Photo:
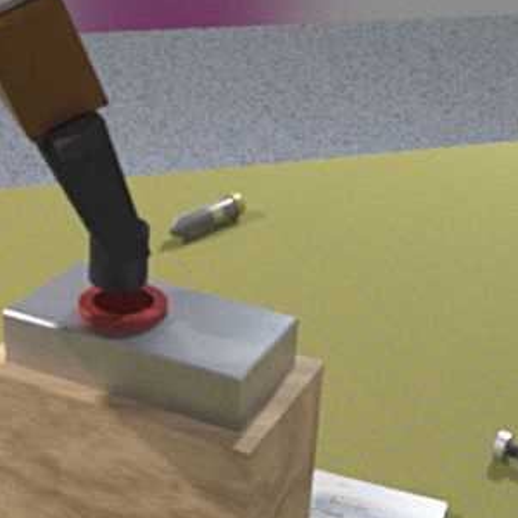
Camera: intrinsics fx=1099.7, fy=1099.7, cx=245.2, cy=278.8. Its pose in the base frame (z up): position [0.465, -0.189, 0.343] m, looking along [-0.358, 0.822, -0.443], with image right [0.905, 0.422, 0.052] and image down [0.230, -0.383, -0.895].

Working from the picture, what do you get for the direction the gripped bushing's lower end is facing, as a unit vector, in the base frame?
[-0.04, 0.01, -1.00]

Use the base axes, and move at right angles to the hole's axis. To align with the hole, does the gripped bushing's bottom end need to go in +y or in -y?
-y

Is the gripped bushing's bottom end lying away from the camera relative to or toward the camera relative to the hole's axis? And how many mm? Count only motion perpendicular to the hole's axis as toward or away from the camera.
Away, 6.2 mm

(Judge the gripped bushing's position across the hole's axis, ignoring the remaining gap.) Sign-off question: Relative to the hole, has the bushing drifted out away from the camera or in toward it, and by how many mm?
Out away from the camera, 6.2 mm

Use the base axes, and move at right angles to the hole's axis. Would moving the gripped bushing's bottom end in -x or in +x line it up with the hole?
+x

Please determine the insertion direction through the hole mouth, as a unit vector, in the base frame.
[0.00, 0.00, -1.00]

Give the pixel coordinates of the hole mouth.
(123, 300)

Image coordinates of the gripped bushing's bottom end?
(118, 278)

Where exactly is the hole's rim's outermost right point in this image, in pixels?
(154, 300)

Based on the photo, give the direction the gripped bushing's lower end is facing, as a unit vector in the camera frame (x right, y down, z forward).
[-0.08, 0.88, 0.47]

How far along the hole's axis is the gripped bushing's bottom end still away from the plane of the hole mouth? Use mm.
6.6 mm

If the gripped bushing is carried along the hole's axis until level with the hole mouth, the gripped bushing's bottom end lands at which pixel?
(118, 293)
